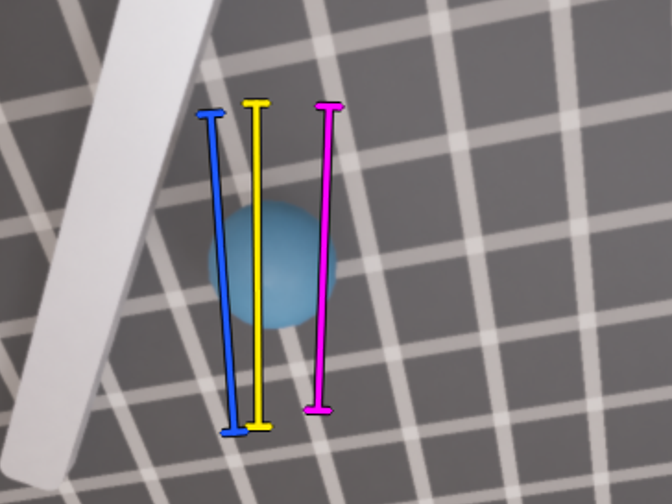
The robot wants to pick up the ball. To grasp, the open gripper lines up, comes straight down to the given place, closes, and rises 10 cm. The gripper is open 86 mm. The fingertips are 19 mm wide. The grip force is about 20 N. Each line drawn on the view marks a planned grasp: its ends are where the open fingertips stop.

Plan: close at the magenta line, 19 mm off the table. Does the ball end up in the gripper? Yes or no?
Yes
